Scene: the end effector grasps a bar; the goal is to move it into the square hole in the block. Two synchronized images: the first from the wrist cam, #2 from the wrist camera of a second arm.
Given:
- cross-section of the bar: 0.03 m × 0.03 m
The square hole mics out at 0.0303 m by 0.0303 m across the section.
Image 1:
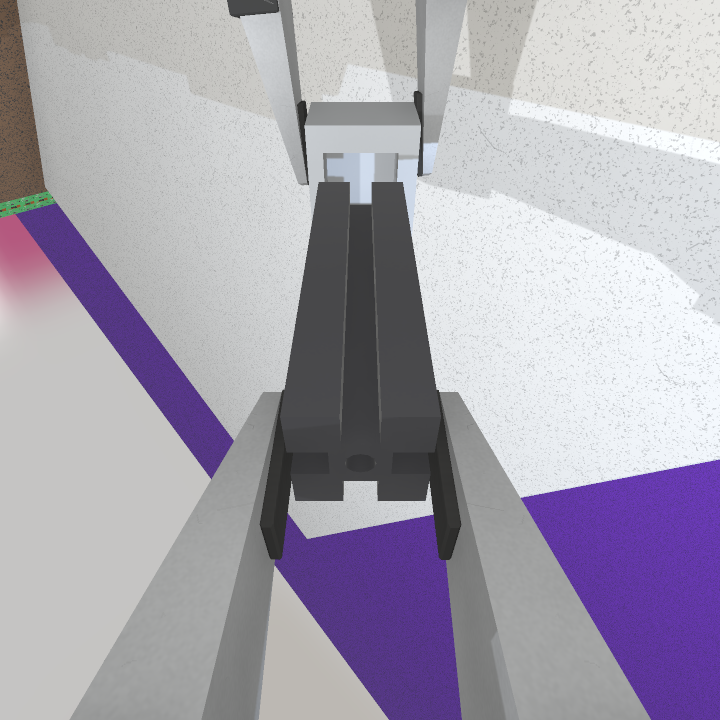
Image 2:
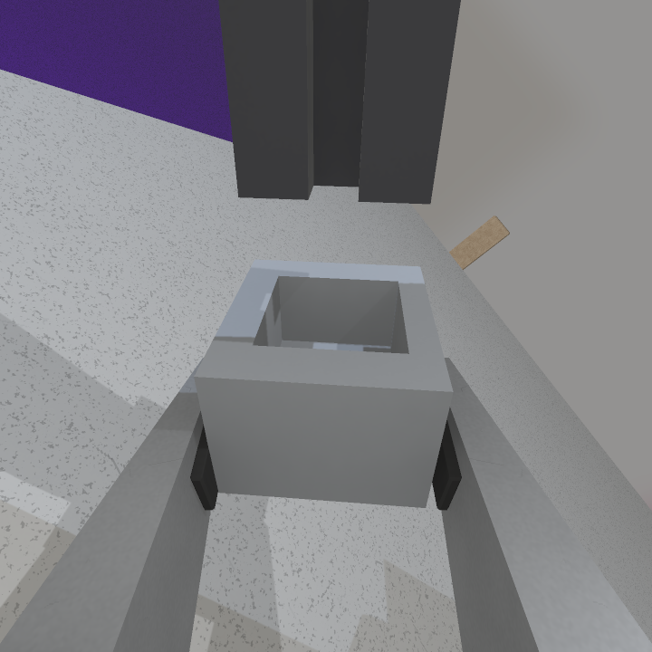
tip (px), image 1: (360, 221)
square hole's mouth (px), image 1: (360, 189)
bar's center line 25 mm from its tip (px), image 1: (360, 256)
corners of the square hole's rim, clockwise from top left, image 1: (322, 152), (398, 152), (394, 223), (326, 223)
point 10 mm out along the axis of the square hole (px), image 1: (360, 200)
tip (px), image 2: (338, 176)
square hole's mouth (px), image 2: (334, 309)
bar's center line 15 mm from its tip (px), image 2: (340, 83)
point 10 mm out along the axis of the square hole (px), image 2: (335, 268)
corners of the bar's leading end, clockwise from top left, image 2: (272, 157), (411, 161), (430, 204), (238, 197)
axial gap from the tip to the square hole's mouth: 28.6 mm
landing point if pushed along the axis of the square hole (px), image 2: (334, 309)
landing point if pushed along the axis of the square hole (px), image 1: (360, 189)
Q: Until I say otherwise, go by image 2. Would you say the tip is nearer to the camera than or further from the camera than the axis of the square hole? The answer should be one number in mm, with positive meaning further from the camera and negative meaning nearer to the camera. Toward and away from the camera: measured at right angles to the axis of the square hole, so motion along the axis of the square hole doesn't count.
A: 0.0
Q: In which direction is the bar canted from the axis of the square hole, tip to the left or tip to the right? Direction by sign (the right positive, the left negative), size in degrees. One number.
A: 0
